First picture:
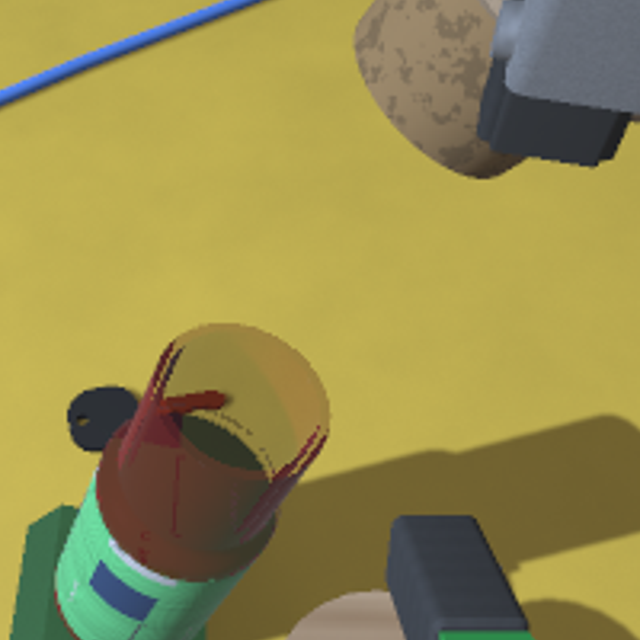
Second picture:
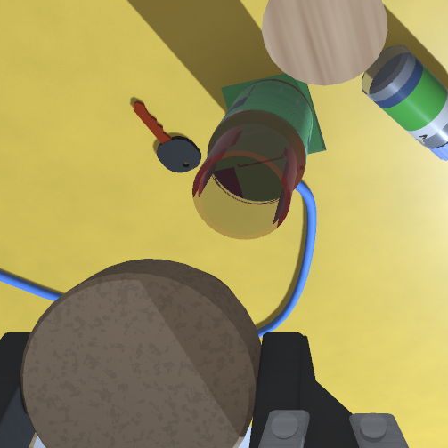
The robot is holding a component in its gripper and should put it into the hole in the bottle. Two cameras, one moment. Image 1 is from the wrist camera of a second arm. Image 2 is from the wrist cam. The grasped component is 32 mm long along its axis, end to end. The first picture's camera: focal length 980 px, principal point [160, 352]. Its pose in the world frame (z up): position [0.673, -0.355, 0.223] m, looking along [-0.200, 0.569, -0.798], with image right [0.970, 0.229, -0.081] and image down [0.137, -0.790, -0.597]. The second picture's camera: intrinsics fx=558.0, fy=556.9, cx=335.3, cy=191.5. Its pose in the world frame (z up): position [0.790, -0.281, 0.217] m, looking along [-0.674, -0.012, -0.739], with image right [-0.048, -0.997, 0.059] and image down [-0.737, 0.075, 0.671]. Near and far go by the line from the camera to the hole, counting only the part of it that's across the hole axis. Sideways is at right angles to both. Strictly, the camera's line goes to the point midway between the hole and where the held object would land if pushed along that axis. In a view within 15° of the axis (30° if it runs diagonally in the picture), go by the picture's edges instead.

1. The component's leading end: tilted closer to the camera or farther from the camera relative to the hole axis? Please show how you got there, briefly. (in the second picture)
If it were straight, the component would be seen about 40° from end-on
It's seen about 26° from end-on
Its tail end leans 40 - 26 = 14° closer to the camera, so its leading end points farther from the camera
So: farther
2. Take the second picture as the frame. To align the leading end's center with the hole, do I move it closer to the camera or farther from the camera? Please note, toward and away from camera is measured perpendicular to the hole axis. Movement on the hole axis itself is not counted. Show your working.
The second picture: leading end at [186, 324], hole at [241, 196]
The first picture: leading end at [437, 91], hole at [243, 397]
Let g be the gap along the axis, d the offset away from the second picture's camera, and s the offset to the right in the second picture
s ≈ -0.9 mm
In the second picture it looks 33.5 mm out along the axis: 0.44 g + 0.9 d = 33.5
In the first picture it looks 48.3 mm out along the axis: 0.61 g + 0.17 d - 0.77 s = 48.3
Solving: g = 78.3 mm, d = -1.1 mm
So: farther
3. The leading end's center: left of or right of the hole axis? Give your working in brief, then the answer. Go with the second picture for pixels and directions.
Leading end at [186, 324], hole at [241, 196]
Gap along the axis ≈ 78.3 mm
Pushed straight in, it lands at [240, 192]
Its miss has a component of 2.4 px left
Scale that way ≈ 2.74 px/mm
Offset = 2.4 / 2.74 = 0.9 mm
So: left
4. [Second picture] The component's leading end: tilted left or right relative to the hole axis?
right
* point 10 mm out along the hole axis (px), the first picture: [259, 369]
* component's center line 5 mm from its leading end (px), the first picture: [464, 66]
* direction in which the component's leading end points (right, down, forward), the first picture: [-0.49, 0.45, 0.74]
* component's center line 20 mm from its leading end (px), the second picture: [158, 360]
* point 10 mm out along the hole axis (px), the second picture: [236, 208]
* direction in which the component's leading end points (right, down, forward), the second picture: [0.02, -0.14, 0.99]
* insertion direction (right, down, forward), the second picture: [0.01, -0.41, 0.91]
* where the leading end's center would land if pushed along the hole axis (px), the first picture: [251, 399]
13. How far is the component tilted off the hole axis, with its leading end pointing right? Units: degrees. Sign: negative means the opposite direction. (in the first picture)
-16
